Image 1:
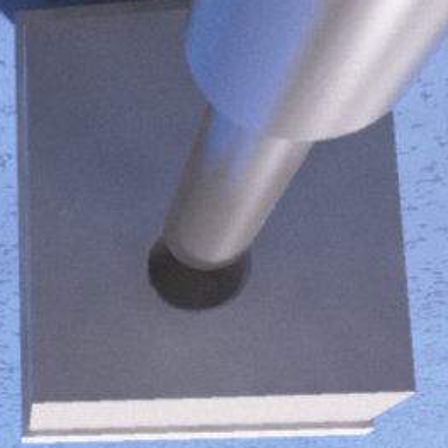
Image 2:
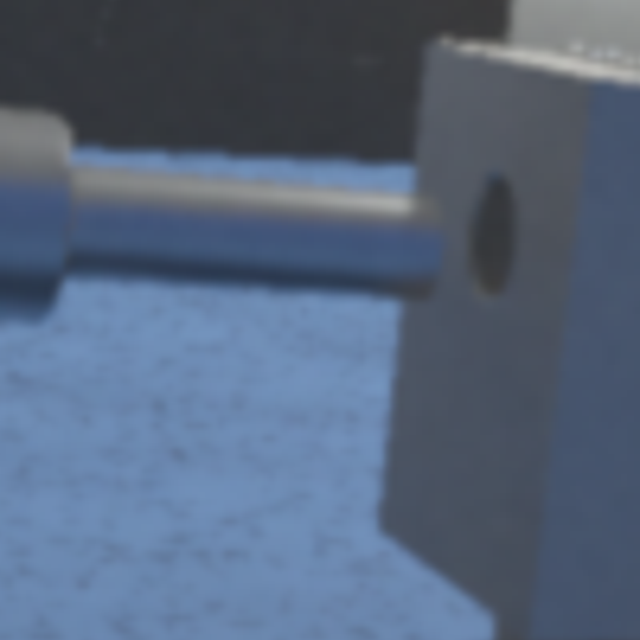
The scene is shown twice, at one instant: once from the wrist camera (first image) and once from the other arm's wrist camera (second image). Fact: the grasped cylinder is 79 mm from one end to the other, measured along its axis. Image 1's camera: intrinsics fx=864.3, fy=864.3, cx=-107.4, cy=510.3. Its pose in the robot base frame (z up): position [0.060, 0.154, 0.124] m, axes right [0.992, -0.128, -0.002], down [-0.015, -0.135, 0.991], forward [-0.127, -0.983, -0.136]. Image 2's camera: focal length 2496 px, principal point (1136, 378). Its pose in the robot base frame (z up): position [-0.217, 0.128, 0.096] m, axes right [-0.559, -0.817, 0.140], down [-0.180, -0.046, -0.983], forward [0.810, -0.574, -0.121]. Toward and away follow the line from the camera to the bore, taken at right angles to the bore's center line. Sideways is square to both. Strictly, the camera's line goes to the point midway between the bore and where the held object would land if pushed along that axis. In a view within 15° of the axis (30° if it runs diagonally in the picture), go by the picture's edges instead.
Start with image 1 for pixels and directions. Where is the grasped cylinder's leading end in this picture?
(208, 227)
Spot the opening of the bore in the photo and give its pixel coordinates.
(197, 262)
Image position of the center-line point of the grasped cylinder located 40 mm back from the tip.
(290, 62)
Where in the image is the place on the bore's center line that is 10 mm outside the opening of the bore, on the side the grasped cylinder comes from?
(211, 235)
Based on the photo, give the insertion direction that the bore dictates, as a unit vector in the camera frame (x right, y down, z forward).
[0.13, 0.14, 0.98]
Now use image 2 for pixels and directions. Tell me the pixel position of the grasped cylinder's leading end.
(424, 248)
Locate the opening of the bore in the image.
(491, 237)
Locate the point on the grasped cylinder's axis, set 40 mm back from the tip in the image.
(89, 223)
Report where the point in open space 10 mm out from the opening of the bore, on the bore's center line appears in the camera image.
(414, 231)
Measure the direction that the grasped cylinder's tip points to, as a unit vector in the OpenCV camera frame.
[0.82, 0.04, 0.58]
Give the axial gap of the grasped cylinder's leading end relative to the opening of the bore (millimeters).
8.6 mm
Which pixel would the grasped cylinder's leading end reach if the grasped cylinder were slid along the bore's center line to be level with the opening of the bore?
(489, 253)
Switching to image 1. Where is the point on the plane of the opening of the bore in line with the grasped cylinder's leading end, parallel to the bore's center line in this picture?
(196, 251)
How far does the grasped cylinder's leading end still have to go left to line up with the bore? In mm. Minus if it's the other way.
-1.0
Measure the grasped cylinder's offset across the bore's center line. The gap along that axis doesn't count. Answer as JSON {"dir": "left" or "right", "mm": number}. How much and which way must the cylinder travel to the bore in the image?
{"dir": "right", "mm": 1.0}
